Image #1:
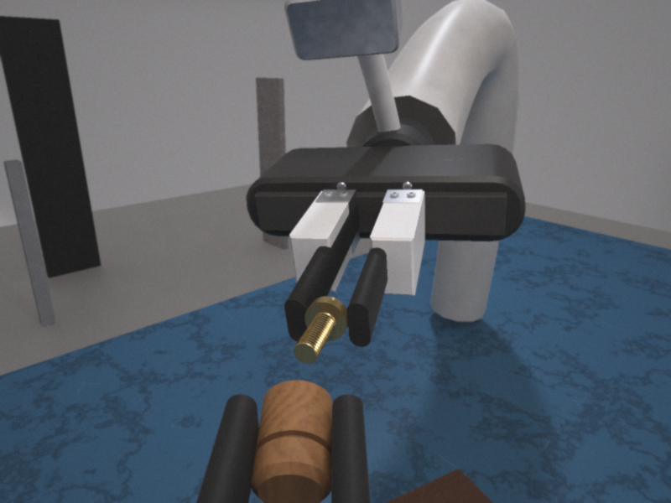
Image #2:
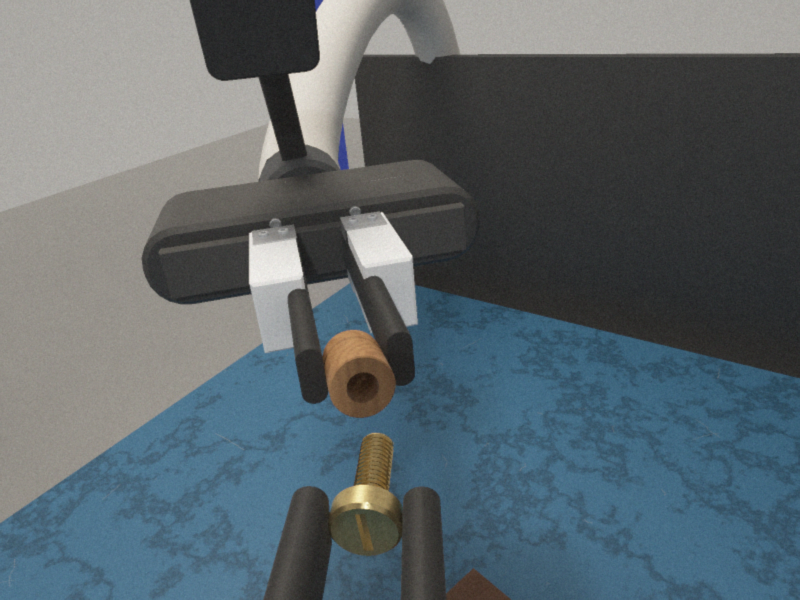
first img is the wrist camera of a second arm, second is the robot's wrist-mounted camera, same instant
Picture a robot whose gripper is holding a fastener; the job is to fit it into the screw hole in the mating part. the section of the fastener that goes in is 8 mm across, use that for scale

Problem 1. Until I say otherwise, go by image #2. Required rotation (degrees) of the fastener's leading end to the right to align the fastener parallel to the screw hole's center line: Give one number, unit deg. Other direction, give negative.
-19
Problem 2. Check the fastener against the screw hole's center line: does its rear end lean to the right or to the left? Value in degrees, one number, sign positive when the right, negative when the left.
-19
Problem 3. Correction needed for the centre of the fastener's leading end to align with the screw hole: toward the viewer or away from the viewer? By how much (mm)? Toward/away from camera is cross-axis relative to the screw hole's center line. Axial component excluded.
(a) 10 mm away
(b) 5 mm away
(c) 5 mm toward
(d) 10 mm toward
c
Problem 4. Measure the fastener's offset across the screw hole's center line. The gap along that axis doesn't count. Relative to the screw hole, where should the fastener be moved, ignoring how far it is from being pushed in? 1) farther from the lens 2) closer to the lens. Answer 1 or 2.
2
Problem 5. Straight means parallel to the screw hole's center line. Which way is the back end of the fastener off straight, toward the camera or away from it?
Away from the camera, by 8°.
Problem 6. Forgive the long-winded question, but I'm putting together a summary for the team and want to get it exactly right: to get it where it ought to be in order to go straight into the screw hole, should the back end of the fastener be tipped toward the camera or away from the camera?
Toward
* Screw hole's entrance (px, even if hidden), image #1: (297, 402)
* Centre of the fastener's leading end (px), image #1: (304, 353)
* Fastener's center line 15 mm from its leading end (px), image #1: (320, 329)
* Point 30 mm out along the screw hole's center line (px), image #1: (304, 326)
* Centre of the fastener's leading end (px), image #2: (377, 444)
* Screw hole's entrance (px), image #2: (362, 387)
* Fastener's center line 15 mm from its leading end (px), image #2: (370, 492)
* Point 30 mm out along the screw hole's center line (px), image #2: (382, 440)
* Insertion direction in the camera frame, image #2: [-0.20, -0.25, 0.95]
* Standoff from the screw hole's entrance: 23 mm
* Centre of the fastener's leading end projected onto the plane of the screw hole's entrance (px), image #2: (363, 404)
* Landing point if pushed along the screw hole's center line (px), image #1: (300, 414)
